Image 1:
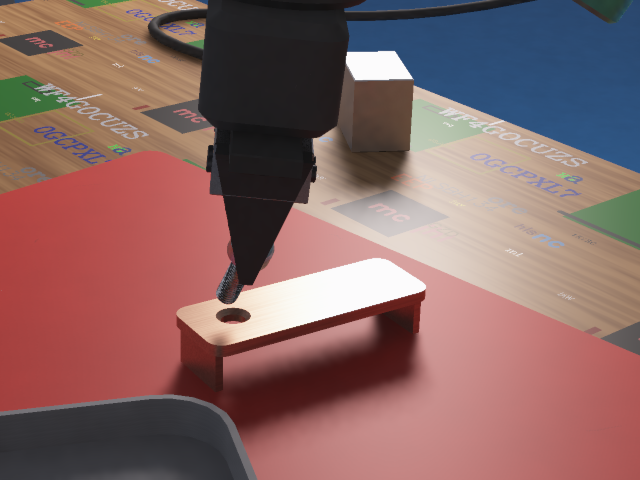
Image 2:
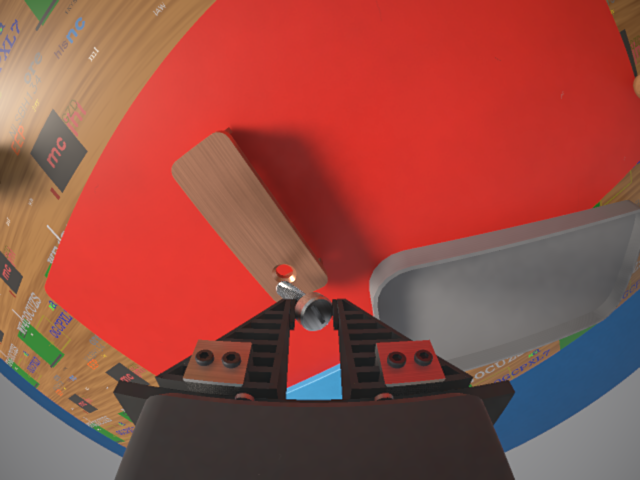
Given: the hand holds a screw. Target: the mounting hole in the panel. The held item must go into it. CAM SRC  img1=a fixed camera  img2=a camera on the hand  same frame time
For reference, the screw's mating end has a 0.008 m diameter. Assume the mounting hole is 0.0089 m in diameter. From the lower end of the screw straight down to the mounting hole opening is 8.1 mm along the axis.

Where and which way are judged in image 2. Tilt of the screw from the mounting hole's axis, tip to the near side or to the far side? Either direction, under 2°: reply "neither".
Far side

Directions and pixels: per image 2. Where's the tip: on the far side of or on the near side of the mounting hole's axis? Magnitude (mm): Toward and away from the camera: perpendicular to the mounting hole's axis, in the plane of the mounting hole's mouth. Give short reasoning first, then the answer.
Image 2: tip at (283, 287), mounting hole at (284, 273)
Image 1: tip at (226, 295), mounting hole at (233, 315)
Let g be the gap along the axis, d the offset away from image 2's camera, and s the offset to the right in image 2
s ≈ 0.5 mm
In image 2 it looks 6.8 mm out along the axis: 0.61 g + 0.8 d = 6.8
In image 1 it looks 7.1 mm out along the axis: 0.89 g + 0.08 d - 0.46 s = 7.1
Solving: g = 8.0 mm, d = 2.4 mm
Answer: Far side, 2.4 mm
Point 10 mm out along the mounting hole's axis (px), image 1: (233, 290)
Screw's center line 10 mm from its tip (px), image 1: (234, 280)
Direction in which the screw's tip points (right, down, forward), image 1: [-0.32, 0.54, 0.78]
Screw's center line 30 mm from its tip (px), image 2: (313, 311)
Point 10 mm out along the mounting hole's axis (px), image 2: (282, 286)
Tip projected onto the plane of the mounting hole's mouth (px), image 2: (284, 277)
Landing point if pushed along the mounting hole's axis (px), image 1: (226, 315)
